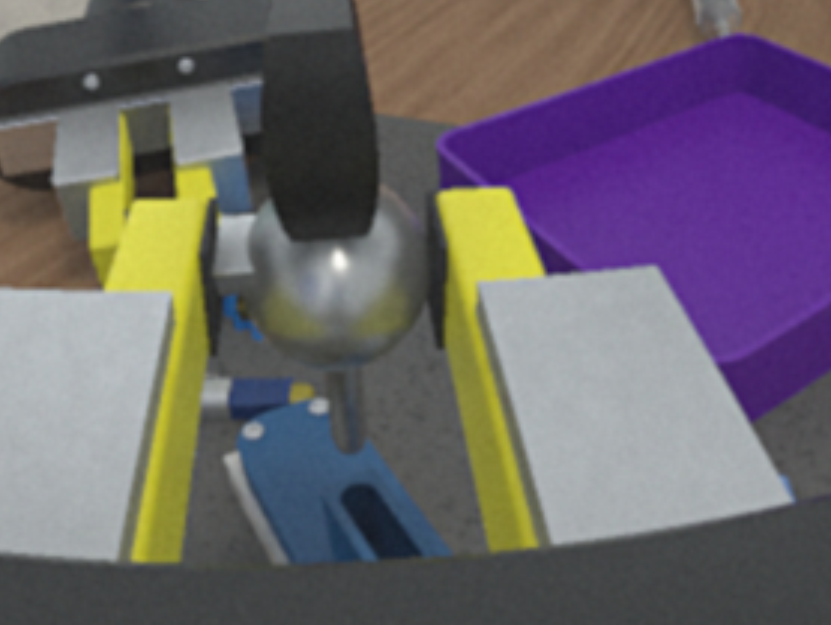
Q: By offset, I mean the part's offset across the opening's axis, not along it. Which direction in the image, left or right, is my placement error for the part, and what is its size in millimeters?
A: Left, 2.4 mm
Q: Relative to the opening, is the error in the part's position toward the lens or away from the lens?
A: Away from the lens
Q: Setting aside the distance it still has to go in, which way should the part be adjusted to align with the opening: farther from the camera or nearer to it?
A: Nearer
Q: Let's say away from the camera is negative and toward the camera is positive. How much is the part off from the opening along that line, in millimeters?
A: -2.8 mm
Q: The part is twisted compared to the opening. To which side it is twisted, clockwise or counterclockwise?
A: Clockwise
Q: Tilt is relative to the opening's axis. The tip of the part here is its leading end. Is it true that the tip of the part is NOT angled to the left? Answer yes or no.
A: no
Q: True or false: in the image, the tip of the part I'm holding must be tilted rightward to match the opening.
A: True
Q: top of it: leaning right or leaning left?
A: right
